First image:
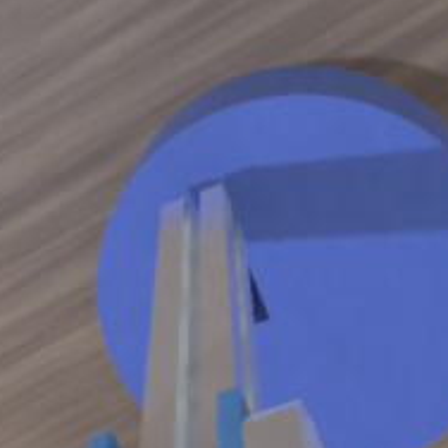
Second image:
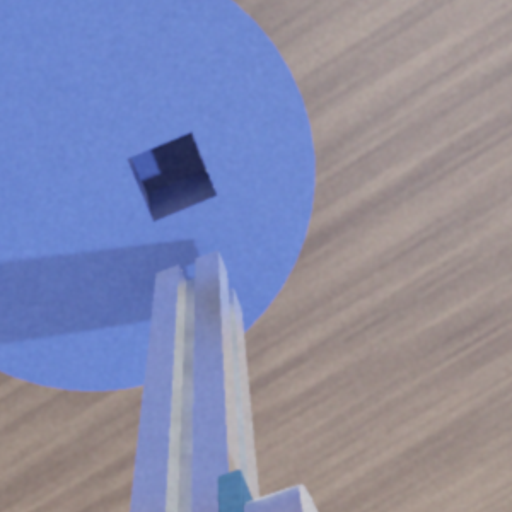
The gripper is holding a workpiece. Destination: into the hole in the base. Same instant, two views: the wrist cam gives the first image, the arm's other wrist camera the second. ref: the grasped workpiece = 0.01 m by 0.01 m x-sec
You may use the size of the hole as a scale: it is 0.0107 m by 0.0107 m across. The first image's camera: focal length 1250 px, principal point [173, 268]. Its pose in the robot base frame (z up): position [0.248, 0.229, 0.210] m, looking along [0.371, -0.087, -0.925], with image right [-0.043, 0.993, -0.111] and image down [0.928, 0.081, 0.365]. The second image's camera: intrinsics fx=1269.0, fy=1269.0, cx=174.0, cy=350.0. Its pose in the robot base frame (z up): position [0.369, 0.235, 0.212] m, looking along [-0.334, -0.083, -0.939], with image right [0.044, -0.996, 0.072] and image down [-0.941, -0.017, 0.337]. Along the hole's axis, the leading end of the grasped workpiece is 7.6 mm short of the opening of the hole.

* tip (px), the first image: [203, 223]
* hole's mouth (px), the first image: [228, 300]
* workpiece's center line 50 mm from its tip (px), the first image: [205, 360]
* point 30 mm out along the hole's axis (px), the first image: [213, 383]
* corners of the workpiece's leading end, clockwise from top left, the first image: [161, 205], [222, 183], [245, 241], [185, 262]
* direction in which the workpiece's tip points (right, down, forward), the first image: [0.02, -0.35, 0.94]
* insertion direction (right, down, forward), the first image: [0.11, -0.36, 0.92]
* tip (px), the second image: [199, 291]
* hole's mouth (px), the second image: [172, 177]
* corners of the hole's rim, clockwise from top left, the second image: [126, 158], [191, 131], [217, 195], [153, 222]
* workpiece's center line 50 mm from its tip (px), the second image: [198, 425]
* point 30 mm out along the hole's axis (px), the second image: [188, 225]
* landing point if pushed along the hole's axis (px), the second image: [194, 277]
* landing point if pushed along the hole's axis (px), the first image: [208, 207]
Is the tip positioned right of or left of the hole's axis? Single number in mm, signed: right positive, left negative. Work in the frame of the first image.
-6
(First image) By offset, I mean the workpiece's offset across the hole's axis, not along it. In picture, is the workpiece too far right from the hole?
No
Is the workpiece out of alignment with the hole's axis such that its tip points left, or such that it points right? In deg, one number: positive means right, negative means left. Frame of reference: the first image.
-5
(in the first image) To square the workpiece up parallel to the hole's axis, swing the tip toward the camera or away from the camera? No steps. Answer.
toward
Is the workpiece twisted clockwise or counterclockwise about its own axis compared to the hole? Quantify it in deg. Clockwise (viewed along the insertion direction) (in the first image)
clockwise, 1°
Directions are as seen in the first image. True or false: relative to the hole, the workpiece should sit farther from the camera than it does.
True
